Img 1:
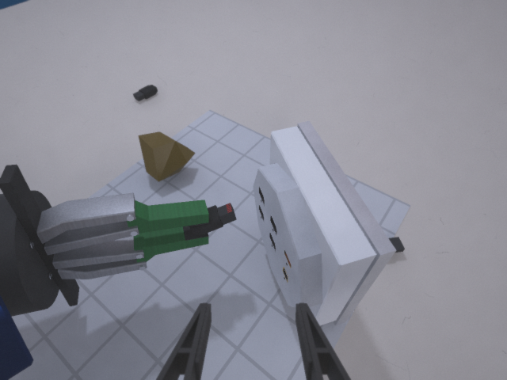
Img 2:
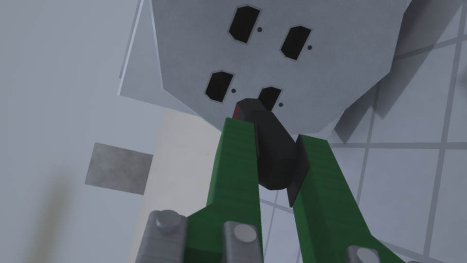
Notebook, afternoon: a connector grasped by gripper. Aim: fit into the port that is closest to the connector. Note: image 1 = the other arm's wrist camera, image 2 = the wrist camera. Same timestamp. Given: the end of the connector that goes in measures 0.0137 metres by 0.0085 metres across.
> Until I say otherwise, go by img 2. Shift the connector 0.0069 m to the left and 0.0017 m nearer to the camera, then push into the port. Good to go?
No. Swing the connector's back end 10° to the left and 7° nearer to the camera, pivoting on its tip. Turn it 7° clockwise, as seen from its back end. Then make that move, and push it straight in.
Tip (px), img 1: (233, 210)
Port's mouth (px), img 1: (261, 195)
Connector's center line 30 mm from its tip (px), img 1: (197, 224)
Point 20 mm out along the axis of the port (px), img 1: (237, 201)
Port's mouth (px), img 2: (218, 86)
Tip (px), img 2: (243, 113)
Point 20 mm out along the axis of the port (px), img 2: (223, 108)
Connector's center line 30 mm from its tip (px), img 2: (275, 163)
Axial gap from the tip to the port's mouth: 0.0241 m
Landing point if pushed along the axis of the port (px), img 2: (234, 85)
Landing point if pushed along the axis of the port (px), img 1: (262, 202)
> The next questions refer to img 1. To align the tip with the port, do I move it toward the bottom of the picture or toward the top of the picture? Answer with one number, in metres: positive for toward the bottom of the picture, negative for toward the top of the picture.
-0.0060
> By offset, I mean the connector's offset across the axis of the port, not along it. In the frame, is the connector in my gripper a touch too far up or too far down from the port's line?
down
